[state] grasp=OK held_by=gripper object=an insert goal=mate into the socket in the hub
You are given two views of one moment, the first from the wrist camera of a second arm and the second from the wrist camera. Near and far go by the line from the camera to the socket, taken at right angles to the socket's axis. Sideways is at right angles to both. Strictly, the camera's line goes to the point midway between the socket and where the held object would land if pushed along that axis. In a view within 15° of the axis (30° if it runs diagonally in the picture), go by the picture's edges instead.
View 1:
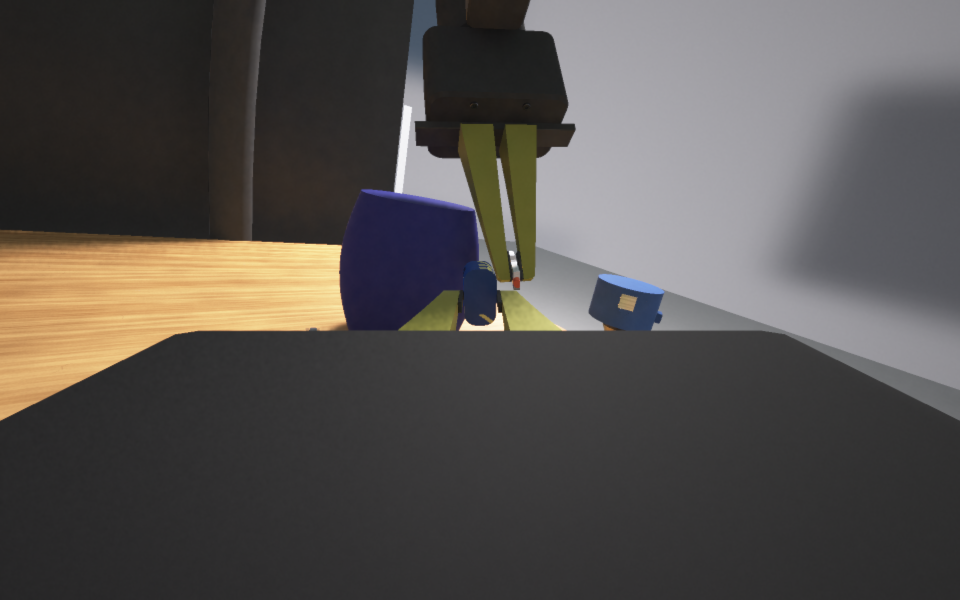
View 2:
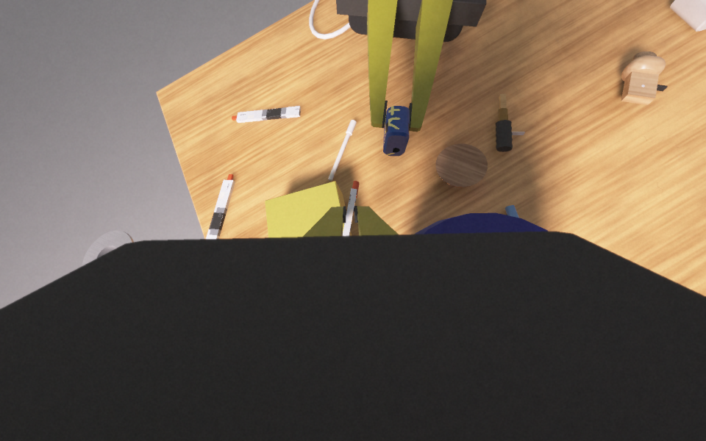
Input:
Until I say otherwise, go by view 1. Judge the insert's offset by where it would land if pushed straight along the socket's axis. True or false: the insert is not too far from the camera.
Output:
False
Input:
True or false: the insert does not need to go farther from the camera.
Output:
True
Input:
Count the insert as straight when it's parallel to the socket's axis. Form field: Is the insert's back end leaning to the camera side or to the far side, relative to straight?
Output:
The back end leans 3° to the far side.
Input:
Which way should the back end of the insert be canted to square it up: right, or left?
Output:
It should be canted left.
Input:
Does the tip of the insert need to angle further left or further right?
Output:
Further right
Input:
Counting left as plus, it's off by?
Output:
-21 mm
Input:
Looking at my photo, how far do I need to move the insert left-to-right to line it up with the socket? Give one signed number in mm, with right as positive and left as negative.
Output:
-21 mm
